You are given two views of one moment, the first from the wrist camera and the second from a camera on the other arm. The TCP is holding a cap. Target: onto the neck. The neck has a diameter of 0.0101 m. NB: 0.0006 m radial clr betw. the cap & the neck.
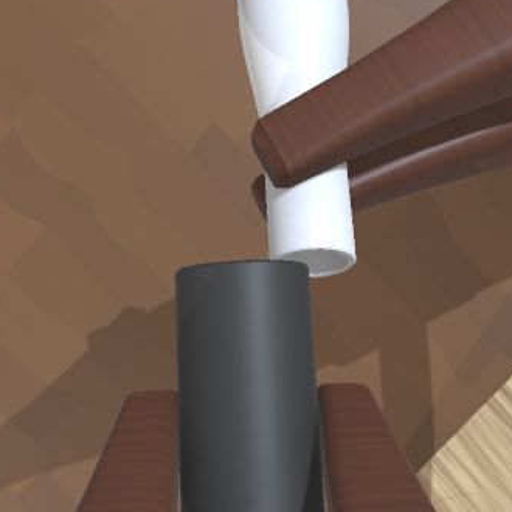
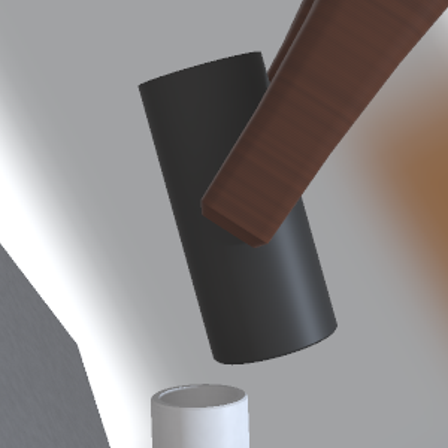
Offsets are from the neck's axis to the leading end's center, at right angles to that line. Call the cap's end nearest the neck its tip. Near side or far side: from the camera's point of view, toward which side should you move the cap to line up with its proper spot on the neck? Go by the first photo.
Far side
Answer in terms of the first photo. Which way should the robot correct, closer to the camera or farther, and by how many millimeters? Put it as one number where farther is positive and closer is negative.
+9.2 mm
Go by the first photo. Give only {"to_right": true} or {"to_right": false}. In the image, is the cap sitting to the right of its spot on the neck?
{"to_right": false}
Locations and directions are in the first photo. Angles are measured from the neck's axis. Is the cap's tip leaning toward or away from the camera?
It's leaning toward the camera.
